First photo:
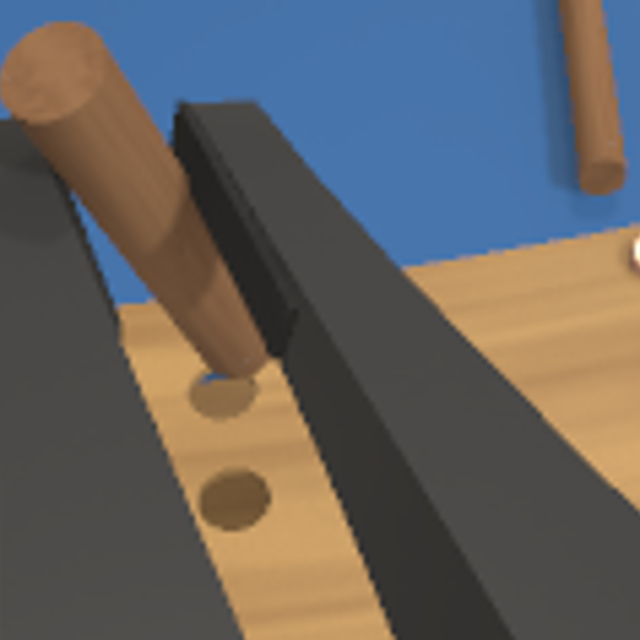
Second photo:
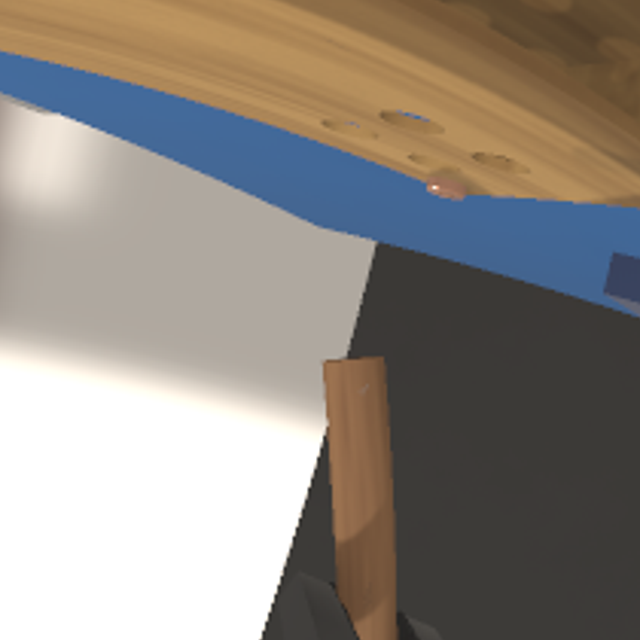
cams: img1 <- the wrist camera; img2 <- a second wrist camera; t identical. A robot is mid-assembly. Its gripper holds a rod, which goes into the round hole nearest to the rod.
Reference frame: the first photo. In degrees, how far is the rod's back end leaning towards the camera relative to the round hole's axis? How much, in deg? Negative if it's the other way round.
15

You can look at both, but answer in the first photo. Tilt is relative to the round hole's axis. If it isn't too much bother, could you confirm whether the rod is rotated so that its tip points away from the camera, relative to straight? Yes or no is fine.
Yes

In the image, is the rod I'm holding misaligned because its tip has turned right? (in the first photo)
Yes

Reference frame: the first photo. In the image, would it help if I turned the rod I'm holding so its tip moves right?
No

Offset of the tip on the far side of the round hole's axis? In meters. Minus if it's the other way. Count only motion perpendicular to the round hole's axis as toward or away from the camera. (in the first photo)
0.000
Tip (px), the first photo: (239, 341)
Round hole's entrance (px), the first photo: (233, 499)
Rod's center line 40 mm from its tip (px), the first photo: (77, 106)
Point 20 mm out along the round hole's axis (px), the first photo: (238, 385)
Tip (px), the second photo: (353, 358)
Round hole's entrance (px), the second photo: (412, 122)
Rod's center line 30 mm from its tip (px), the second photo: (367, 623)
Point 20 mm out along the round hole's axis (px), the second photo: (368, 300)
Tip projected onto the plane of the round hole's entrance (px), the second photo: (411, 122)
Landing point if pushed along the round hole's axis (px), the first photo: (233, 498)

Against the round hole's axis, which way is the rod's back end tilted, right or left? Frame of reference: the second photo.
Right

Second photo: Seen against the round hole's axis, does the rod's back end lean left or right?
Right
